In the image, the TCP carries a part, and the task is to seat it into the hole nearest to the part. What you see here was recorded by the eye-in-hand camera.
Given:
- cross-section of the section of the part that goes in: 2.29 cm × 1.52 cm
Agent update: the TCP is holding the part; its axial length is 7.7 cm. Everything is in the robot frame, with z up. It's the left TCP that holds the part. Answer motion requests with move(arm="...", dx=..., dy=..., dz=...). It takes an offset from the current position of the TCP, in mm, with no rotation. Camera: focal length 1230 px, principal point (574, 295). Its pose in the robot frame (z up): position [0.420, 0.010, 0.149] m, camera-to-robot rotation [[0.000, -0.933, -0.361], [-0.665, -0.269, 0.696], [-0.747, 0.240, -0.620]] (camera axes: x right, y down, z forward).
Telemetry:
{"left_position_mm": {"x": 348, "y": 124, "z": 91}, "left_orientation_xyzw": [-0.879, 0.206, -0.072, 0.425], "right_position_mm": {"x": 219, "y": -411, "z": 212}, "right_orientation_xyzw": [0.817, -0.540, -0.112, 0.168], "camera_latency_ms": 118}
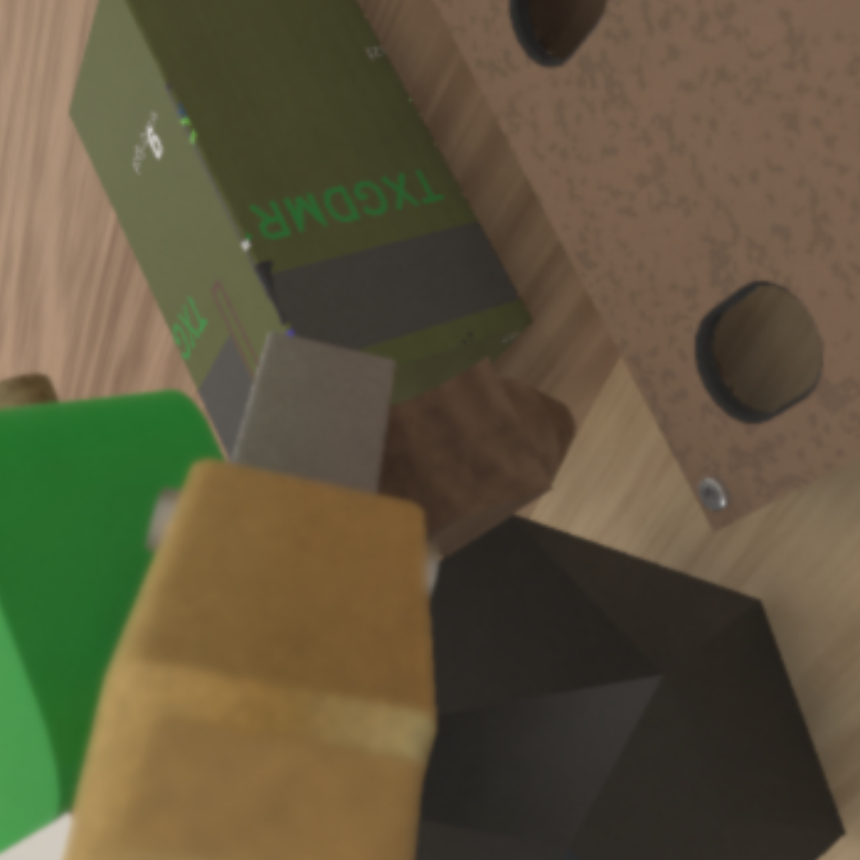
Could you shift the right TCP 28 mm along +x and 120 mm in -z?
move(arm="right", dx=28, dy=0, dz=-120)

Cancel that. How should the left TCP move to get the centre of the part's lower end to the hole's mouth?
move(arm="left", dx=0, dy=-2, dz=-39)

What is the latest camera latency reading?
118 ms
